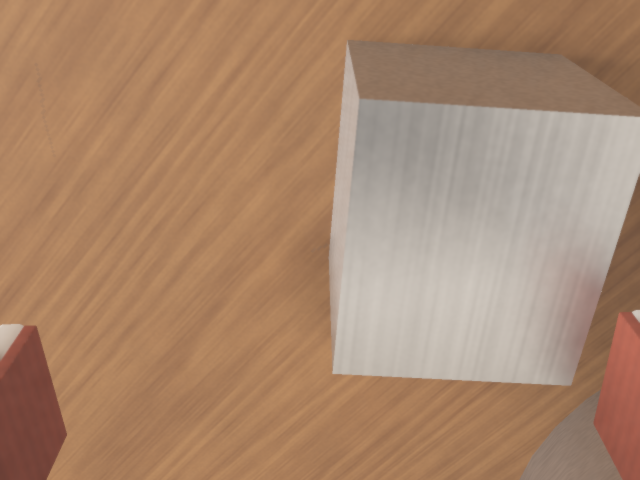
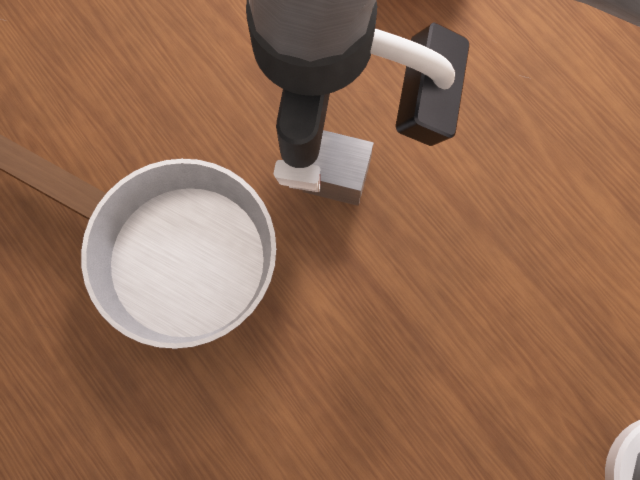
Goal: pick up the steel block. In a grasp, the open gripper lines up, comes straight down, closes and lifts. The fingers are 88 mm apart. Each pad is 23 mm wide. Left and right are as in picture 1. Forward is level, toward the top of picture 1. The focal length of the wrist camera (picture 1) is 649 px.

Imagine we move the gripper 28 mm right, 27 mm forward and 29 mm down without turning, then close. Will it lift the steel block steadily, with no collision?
Yes.

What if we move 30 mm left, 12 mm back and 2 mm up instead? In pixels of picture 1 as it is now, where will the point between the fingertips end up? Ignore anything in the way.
(149, 438)

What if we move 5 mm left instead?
(296, 375)

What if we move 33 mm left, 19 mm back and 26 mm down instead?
(167, 363)

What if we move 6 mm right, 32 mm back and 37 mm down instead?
(350, 379)

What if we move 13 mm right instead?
(408, 375)

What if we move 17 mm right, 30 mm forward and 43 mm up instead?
(556, 436)

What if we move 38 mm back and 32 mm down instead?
(325, 414)
